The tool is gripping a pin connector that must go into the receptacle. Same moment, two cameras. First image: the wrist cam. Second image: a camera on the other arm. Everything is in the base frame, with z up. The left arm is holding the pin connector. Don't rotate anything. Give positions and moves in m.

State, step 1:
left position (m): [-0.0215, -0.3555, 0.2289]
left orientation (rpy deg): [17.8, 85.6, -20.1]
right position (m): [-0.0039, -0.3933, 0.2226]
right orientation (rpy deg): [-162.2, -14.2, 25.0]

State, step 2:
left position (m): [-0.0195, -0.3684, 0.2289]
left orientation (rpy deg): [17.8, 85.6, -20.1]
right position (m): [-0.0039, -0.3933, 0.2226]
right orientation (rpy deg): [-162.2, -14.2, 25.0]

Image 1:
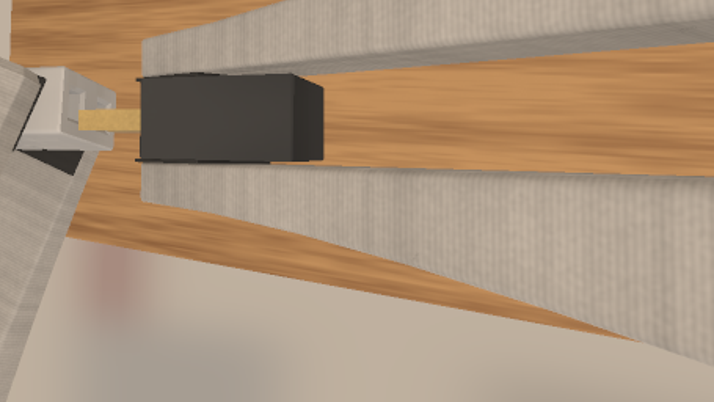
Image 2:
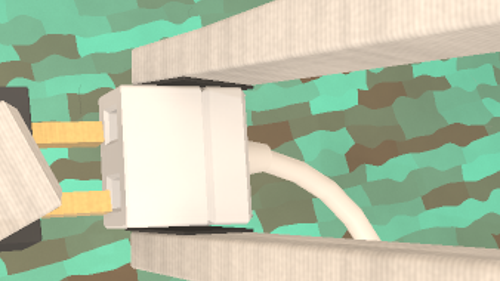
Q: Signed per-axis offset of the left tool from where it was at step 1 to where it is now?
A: [0.0020, -0.0129, 0.0000]
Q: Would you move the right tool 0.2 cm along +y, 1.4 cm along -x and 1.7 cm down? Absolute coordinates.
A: [-0.0179, -0.3913, 0.2056]
